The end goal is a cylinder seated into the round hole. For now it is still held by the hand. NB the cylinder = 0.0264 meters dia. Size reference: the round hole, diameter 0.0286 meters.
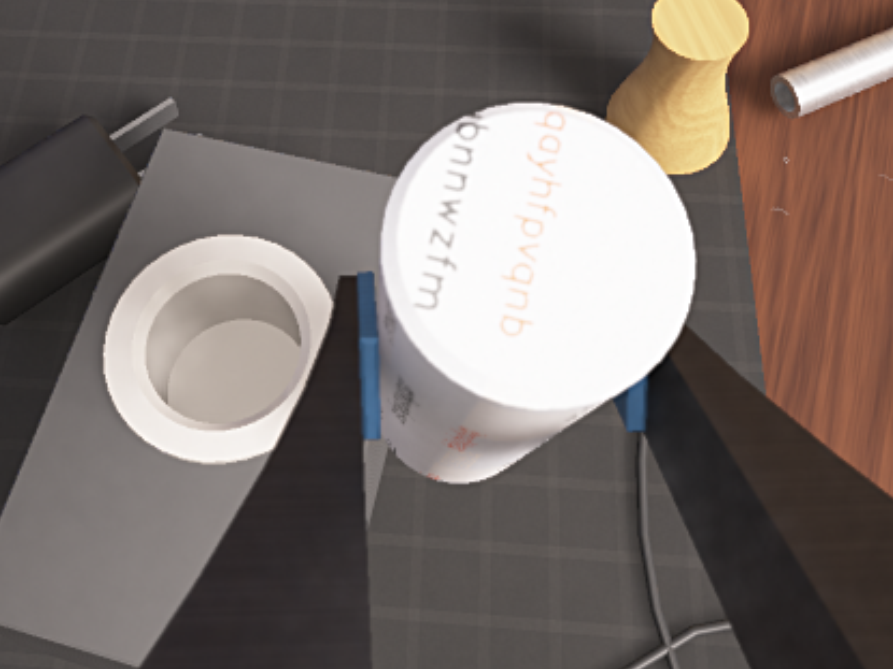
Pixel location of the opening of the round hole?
[221, 341]
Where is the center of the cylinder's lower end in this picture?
[455, 396]
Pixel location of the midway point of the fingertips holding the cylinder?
[483, 312]
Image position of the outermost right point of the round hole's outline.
[298, 326]
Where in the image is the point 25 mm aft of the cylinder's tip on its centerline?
[468, 372]
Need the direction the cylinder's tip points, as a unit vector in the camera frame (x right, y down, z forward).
[0.01, 0.39, 0.92]
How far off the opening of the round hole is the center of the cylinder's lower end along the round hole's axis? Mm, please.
17.0 mm
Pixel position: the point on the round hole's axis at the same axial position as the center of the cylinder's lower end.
[206, 304]
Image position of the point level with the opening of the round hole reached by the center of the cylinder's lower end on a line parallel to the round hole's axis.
[452, 429]
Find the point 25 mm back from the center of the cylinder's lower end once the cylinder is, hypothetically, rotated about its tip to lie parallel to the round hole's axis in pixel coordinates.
[458, 336]
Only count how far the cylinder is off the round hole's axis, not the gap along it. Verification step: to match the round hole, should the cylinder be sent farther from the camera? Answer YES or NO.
YES
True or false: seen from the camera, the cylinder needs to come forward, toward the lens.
False
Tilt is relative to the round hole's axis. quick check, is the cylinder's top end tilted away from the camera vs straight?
no
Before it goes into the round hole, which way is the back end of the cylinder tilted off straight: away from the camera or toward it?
The back end is tilted 11.7° toward the camera.
